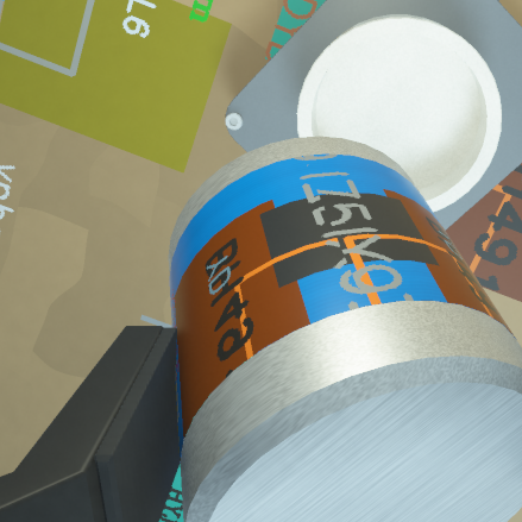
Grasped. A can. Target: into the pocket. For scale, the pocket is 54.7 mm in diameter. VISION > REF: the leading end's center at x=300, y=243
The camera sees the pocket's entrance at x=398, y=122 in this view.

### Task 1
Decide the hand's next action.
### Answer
Tilt the can's rear end 19 degrees left and 16 degrees up in the image, pivoting on its leading end. Shift the can 21.1 mm right and 9.2 mm up in the image. Then push it straight in.
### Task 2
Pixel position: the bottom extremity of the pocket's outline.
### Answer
x=397, y=205
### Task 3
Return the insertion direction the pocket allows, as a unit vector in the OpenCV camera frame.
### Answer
[0.04, -0.29, 0.96]
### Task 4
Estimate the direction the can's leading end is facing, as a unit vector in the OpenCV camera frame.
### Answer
[-0.28, -0.53, 0.80]
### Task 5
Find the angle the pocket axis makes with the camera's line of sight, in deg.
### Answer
12
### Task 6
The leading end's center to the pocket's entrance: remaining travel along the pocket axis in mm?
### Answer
Unclear when looking along the axis: roughly 69 to 90 mm. A look from the side would settle it.
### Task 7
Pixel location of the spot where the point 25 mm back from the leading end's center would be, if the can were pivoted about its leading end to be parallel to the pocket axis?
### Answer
x=281, y=303
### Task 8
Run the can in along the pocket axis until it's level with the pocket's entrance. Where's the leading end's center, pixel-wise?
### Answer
x=331, y=150
